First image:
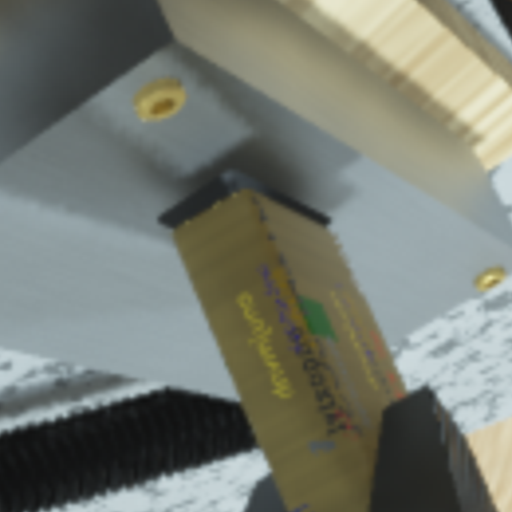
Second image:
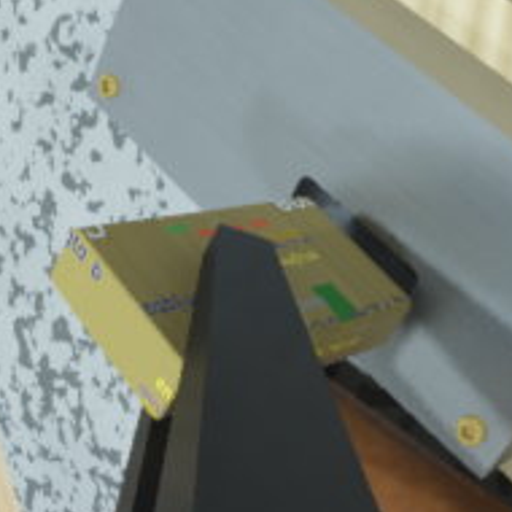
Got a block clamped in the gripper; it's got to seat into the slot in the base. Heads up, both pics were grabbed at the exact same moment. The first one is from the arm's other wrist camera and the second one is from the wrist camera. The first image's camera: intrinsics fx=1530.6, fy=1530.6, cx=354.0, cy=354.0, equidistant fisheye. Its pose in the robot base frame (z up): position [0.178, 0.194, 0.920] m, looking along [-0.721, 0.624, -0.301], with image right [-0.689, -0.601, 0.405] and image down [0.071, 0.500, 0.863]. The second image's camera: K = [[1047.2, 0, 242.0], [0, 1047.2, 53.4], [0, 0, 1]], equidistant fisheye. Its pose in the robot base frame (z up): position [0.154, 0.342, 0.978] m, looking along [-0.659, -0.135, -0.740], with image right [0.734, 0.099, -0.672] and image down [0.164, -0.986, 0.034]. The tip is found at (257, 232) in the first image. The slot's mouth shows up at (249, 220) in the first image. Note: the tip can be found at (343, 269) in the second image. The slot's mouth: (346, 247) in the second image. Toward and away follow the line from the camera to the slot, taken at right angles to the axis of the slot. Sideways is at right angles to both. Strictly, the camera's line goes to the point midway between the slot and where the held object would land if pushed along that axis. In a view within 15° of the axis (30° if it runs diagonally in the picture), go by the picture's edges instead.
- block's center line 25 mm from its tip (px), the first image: (353, 450)
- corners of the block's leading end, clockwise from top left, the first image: (165, 232), (245, 185), (339, 233), (267, 273)
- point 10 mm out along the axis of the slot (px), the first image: (286, 301)
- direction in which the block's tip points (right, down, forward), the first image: [-0.40, -0.88, 0.26]
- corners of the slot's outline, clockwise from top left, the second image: (303, 171), (421, 275), (389, 326), (278, 222)
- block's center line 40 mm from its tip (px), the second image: (136, 316)
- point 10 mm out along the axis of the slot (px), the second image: (304, 260)
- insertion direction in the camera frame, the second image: [0.67, -0.03, 0.74]
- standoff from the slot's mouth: 3.0 mm
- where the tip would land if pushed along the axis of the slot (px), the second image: (355, 265)
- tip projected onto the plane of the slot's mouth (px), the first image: (246, 208)
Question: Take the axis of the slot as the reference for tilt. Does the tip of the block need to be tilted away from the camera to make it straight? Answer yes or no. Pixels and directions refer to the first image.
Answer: yes
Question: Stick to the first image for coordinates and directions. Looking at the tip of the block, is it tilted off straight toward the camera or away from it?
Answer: Toward
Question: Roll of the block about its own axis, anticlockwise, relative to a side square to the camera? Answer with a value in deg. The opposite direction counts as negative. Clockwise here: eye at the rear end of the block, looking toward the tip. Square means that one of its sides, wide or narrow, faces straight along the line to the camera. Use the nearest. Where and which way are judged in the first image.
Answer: +18
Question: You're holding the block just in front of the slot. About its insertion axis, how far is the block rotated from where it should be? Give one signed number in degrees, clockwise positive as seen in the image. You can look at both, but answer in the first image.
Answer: +2°
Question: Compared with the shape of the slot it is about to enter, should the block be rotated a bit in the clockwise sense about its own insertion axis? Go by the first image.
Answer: No
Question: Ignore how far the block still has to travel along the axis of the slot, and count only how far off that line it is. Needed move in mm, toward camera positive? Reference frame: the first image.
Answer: -3.1 mm
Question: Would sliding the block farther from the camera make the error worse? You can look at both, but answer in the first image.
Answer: No
